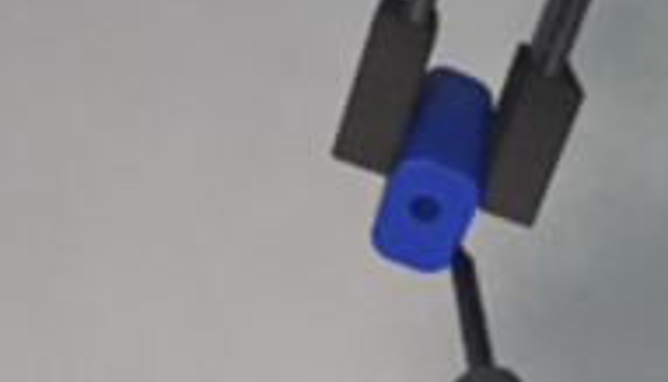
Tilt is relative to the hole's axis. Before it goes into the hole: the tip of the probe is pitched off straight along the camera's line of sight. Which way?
Away from the lens
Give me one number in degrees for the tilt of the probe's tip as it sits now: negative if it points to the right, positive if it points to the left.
+10.7°
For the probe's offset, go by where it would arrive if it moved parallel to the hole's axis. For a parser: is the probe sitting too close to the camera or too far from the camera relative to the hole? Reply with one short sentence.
It is too far from the camera.
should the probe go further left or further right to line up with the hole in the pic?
further left
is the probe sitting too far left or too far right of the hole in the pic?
too far right
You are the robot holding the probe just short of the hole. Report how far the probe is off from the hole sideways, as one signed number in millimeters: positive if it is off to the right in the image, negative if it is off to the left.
+5.6 mm
